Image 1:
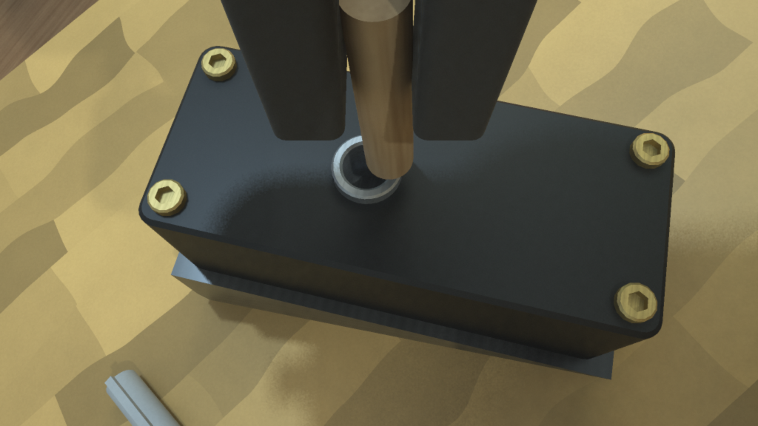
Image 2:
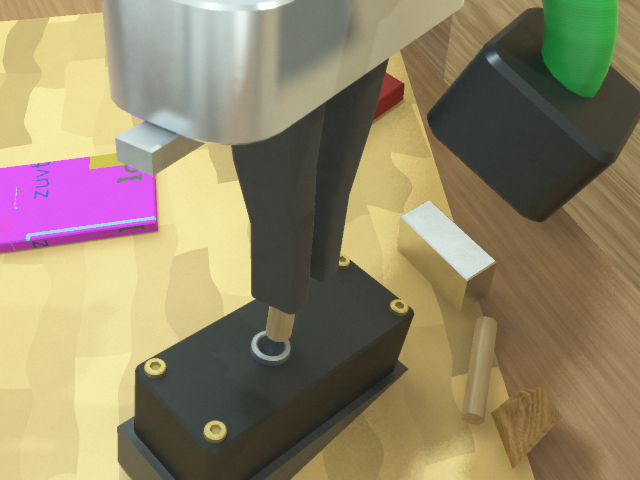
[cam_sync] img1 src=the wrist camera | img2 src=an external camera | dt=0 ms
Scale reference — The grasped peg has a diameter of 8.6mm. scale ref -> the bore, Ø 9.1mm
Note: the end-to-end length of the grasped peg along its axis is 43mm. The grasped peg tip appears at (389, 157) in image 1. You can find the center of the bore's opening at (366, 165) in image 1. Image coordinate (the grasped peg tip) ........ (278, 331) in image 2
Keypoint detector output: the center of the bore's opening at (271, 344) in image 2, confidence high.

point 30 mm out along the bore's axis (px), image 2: (283, 280)
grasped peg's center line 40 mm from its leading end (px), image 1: (376, 10)
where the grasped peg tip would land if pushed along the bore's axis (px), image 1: (389, 163)

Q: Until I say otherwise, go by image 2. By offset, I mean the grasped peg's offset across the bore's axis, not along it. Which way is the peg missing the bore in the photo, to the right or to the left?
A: It's missing it to the right.
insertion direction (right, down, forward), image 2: [-0.17, 0.74, 0.65]

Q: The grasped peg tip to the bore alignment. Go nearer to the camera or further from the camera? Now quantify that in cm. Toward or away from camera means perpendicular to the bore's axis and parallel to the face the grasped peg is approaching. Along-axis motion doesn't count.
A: nearer, 0.39 cm

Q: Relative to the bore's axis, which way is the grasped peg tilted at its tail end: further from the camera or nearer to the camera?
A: nearer

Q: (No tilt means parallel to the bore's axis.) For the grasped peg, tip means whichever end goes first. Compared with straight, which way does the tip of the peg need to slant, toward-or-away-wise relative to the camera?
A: Toward the camera

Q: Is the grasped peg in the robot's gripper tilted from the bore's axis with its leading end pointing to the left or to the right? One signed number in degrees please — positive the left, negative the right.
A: -1

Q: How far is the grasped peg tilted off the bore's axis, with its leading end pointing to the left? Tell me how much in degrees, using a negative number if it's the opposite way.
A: -1
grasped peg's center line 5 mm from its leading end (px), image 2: (280, 322)
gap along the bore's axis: 0.25 cm
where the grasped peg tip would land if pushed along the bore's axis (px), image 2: (277, 336)
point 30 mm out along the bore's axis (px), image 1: (358, 72)

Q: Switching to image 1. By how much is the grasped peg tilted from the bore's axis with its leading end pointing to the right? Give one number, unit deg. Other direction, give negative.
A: 2

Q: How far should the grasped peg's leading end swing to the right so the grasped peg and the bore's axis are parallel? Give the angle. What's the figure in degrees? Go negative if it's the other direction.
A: -2
